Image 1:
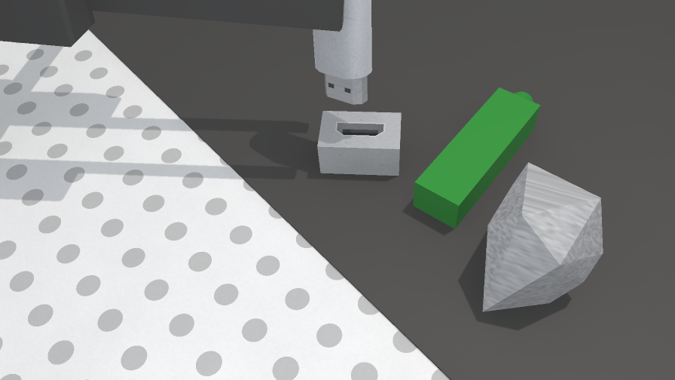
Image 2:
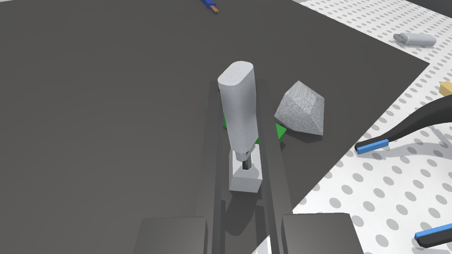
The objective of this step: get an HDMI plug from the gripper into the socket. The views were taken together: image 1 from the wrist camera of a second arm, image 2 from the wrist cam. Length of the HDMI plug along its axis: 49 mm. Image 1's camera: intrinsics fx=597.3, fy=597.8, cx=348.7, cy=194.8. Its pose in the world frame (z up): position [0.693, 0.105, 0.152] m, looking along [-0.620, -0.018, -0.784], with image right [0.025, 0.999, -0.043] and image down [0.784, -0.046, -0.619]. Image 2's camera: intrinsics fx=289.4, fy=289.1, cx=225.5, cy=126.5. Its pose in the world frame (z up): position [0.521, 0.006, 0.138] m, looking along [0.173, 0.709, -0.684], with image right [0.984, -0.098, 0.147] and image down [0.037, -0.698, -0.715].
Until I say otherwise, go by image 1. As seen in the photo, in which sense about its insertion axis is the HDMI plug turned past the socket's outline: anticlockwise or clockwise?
clockwise

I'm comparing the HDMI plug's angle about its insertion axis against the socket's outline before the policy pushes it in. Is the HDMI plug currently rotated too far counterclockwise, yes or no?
No.

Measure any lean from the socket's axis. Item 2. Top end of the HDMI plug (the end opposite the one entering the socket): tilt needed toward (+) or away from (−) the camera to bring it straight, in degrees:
17°

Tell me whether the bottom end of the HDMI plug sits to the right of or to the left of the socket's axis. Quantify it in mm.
Left, 4.3 mm

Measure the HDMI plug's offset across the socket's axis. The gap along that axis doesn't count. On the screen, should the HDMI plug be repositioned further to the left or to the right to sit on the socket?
It should be repositioned further to the right.

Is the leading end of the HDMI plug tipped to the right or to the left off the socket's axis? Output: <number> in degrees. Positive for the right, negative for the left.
-1

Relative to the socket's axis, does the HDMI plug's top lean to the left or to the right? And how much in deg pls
Right, 1 deg

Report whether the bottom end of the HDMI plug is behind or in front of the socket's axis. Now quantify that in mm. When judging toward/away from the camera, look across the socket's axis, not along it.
Behind, 2.6 mm
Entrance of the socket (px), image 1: [360, 129]
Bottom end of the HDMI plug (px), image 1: [344, 98]
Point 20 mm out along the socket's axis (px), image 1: [358, 80]
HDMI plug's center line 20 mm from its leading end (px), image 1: [342, 34]
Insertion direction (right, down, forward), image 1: [0.04, 0.62, 0.78]
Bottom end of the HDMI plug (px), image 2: [247, 152]
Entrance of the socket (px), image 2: [246, 159]
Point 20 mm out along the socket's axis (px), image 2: [254, 134]
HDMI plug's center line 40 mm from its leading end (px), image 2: [238, 91]
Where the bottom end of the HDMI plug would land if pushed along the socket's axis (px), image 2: [243, 165]
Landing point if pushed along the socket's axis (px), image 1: [346, 124]

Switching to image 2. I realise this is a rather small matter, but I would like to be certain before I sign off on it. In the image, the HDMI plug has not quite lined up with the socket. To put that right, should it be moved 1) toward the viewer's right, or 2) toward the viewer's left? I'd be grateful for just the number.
1

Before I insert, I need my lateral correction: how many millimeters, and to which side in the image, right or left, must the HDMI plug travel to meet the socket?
0.8 mm, right
